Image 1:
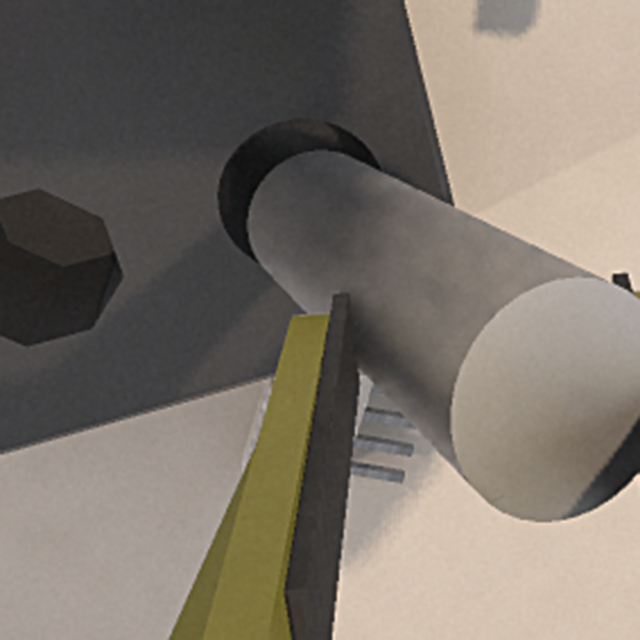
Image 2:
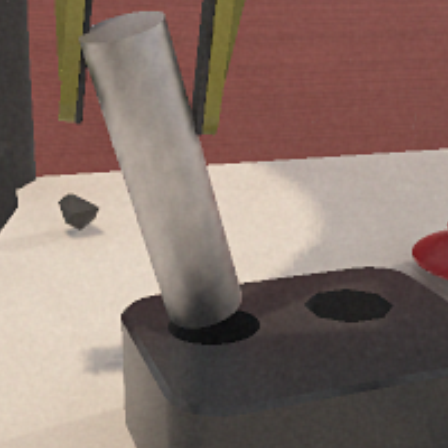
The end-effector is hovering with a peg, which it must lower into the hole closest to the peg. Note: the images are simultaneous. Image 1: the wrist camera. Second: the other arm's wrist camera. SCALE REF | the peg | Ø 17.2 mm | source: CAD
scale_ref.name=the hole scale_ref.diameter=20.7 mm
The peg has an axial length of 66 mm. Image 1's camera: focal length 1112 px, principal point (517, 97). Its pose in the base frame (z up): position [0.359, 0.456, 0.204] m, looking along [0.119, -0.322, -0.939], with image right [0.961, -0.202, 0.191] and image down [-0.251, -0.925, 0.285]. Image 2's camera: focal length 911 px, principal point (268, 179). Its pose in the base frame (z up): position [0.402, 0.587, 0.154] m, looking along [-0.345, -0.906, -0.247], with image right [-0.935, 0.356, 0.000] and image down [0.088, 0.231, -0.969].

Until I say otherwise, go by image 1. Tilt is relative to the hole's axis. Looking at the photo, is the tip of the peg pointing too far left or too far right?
It's pointing too far left.

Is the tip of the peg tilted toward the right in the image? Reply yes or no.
no

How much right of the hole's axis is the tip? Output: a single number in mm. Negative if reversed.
2

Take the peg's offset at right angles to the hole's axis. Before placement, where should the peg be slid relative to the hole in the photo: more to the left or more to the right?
It should be slid more to the left.

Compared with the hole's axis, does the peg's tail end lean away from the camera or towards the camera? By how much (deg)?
towards, 11°

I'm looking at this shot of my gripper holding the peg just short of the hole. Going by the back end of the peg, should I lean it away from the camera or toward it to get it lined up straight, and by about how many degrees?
Away from the camera, 11°

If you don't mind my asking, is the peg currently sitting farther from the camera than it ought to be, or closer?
farther

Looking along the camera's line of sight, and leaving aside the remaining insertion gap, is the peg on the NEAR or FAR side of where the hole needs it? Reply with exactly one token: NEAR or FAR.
FAR
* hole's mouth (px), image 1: (302, 197)
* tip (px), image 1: (318, 220)
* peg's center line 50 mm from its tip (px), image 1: (477, 335)
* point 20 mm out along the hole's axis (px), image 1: (304, 265)
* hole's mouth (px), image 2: (213, 325)
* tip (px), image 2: (205, 304)
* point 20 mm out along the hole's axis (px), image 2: (212, 240)
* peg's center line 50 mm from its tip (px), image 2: (144, 101)
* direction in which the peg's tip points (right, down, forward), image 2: [0.21, 0.87, 0.44]
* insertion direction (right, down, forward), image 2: [0.00, 0.97, 0.25]
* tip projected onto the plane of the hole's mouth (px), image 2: (205, 323)
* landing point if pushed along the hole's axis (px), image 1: (317, 205)
